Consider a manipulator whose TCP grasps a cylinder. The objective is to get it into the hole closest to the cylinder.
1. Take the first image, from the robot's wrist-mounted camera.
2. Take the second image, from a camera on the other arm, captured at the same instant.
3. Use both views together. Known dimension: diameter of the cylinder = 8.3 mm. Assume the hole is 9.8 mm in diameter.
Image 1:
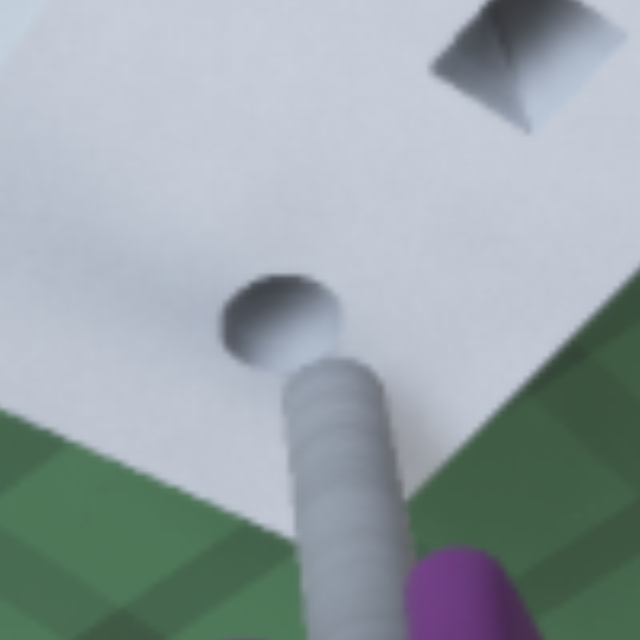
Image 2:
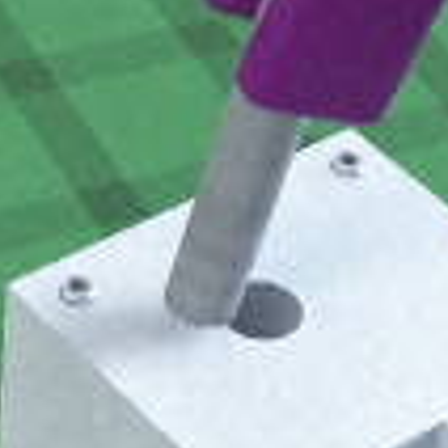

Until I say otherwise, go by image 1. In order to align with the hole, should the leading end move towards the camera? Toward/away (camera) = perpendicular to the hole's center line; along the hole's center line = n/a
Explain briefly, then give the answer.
Image 1: leading end at (333, 396), hole at (281, 323)
Image 2: leading end at (198, 306), hole at (260, 309)
Let g be the gap along the axis, d the offset away from image 1's camera, and s the offset to the right in image 1
s ≈ 2.9 mm
In image 1 it looks 6.5 mm out along the axis: 0.64 g + 0.77 d - 0.01 s = 6.5
In image 2 it looks -6.7 mm across the axis (right is positive): -1.0 d + 0.05 s = -6.7
Solving: g = 2.0 mm, d = 6.8 mm
So: Yes
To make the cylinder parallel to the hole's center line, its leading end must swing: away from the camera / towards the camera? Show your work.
If it were straight, the cylinder would be seen about 42° from end-on
It's seen about 33° from end-on
Its rear end leans 42 - 33 = 9° towards the camera, so its leading end points away from the camera
So: Towards
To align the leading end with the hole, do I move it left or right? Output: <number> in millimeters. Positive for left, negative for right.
2.9
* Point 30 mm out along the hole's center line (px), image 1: (333, 601)
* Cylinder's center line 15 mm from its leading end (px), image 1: (349, 506)
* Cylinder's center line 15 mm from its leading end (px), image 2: (235, 203)
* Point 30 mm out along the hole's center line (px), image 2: (294, 95)
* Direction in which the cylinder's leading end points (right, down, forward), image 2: [-0.28, 0.70, 0.65]
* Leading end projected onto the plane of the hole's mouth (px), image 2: (196, 319)
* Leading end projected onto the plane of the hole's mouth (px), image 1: (330, 380)
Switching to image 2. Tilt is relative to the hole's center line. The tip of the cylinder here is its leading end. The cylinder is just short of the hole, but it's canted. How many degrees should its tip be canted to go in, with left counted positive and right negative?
-9°
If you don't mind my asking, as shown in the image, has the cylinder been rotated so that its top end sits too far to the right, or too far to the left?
Its top end sits 9° too far to the right.
